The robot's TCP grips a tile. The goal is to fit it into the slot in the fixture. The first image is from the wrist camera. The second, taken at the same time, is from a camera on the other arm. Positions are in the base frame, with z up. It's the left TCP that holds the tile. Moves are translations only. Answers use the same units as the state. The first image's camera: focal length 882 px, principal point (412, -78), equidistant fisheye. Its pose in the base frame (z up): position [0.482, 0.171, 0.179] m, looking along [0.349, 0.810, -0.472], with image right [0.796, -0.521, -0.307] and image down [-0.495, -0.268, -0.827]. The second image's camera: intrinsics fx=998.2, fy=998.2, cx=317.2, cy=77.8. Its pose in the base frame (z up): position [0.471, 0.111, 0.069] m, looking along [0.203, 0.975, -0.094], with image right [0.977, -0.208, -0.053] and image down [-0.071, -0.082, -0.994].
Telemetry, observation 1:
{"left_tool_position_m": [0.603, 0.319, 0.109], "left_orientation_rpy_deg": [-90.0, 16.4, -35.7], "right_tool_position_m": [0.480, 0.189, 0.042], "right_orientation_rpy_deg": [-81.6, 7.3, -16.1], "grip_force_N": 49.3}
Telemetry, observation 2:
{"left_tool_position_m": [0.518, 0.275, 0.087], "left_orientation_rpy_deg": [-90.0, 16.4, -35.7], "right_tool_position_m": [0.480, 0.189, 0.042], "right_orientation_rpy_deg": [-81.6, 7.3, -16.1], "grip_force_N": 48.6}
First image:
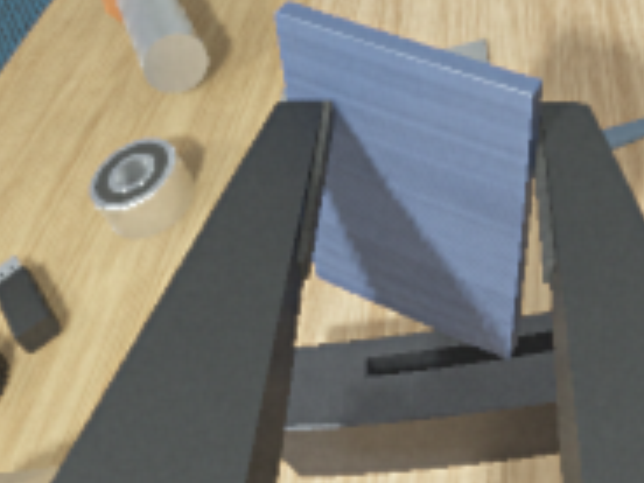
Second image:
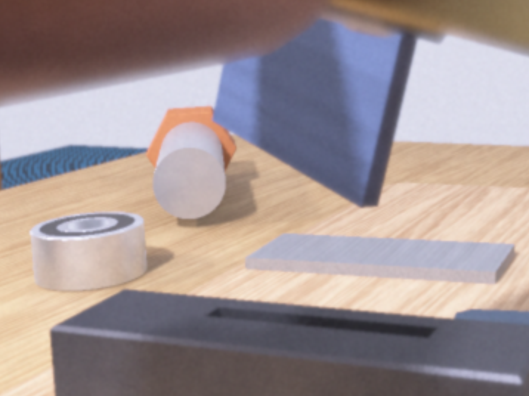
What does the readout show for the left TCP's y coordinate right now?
0.275
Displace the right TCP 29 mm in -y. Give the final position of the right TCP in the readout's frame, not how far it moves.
[0.480, 0.160, 0.042]
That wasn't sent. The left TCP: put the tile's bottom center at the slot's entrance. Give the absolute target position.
[0.523, 0.282, 0.055]
